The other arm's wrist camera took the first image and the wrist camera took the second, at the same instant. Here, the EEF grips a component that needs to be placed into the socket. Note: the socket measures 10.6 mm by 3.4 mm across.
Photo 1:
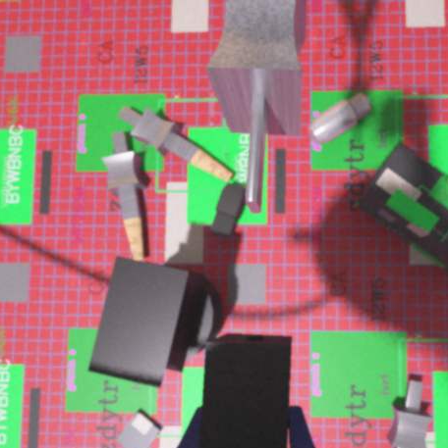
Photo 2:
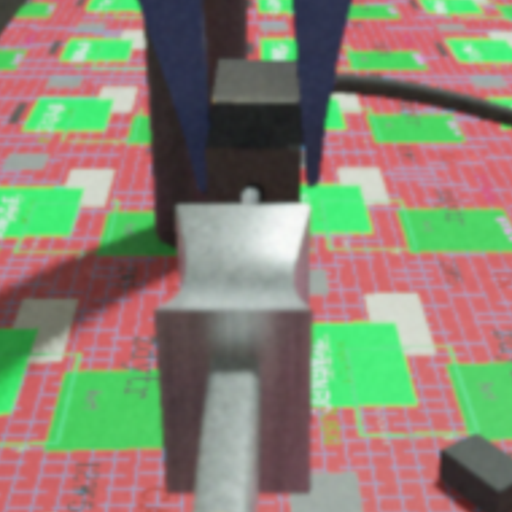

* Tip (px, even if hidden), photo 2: (251, 219)
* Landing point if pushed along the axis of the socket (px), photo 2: (255, 147)
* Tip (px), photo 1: (253, 207)
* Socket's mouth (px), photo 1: (254, 338)
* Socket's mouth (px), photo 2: (254, 213)
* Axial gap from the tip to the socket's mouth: 24 mm
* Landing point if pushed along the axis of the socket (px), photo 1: (246, 343)
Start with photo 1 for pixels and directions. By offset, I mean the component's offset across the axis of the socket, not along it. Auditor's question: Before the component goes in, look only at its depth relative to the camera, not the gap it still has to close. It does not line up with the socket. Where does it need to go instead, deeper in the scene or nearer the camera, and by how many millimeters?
Deeper in the scene, 11 mm
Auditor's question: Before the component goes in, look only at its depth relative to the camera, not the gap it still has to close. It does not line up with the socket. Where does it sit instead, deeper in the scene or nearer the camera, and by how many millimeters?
Nearer the camera, 11 mm
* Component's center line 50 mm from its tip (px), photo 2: (230, 470)
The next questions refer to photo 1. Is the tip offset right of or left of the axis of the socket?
Left
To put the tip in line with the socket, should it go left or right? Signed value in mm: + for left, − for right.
-1
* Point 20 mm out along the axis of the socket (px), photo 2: (251, 277)
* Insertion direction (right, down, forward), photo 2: [-0.03, -0.50, 0.87]
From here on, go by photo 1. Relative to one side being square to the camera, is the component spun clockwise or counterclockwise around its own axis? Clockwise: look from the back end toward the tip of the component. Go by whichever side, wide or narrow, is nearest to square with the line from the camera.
Clockwise
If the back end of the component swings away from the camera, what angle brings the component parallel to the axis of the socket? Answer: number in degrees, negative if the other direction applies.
0
